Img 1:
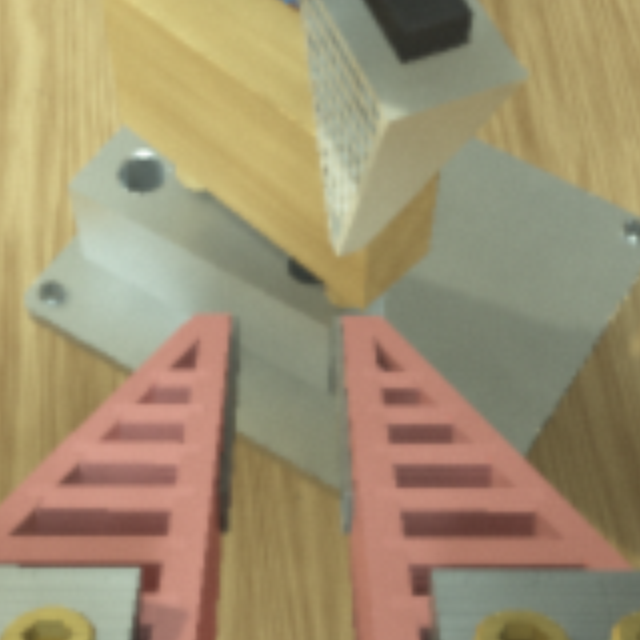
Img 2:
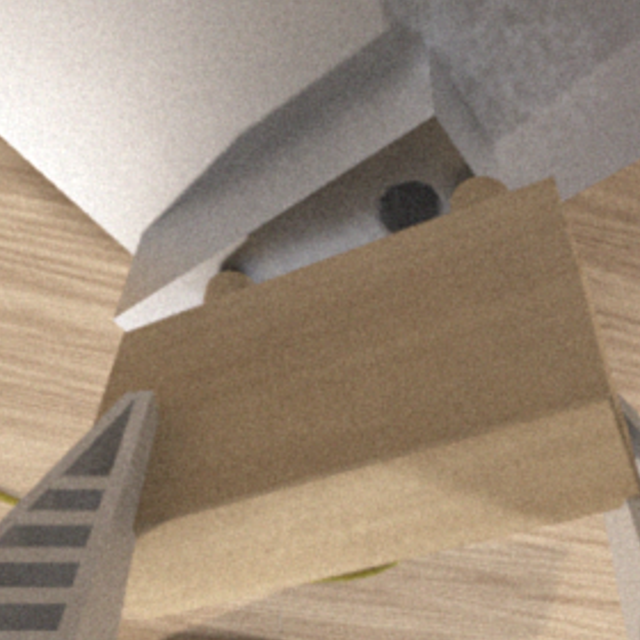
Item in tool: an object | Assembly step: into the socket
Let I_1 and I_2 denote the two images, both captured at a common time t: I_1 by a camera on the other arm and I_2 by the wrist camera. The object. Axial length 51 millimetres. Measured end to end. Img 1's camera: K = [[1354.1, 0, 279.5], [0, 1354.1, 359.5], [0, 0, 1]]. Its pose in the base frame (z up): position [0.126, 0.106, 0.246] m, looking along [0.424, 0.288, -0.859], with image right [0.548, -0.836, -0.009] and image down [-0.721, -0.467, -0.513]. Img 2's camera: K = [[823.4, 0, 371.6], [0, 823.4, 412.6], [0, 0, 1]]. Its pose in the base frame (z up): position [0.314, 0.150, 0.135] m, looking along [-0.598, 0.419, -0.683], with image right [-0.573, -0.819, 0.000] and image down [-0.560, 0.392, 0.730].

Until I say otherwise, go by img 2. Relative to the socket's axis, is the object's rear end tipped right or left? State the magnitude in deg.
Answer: Left, 1°

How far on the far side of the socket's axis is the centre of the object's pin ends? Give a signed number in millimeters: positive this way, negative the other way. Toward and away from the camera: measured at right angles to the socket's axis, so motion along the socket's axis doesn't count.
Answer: -7.3

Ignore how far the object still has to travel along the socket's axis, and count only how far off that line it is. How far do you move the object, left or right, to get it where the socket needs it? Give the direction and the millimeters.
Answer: 7.3 mm left

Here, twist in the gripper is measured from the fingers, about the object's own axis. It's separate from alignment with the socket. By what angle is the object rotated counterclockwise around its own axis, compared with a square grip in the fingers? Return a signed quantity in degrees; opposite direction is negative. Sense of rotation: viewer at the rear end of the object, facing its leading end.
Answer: +24

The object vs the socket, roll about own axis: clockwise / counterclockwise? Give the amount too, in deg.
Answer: Clockwise, 11°

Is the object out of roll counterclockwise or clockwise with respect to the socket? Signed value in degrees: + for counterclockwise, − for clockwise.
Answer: -11
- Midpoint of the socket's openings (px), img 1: (225, 216)
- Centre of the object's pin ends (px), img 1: (271, 230)
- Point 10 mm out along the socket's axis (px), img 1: (223, 185)
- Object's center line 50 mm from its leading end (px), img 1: (266, 47)
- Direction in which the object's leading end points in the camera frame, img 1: [0.01, 0.52, 0.85]
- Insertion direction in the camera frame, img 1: [0.01, 0.51, 0.86]
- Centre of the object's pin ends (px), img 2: (350, 248)
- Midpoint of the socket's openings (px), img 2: (301, 276)
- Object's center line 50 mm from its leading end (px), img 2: (338, 520)
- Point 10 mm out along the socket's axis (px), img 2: (298, 317)
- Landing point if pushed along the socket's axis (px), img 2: (351, 241)
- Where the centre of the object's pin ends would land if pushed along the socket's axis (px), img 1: (271, 236)

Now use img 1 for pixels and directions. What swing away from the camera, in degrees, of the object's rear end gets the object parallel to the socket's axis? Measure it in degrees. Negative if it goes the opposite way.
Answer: -1

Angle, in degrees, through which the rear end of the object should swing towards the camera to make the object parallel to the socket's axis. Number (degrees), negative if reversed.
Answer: +1
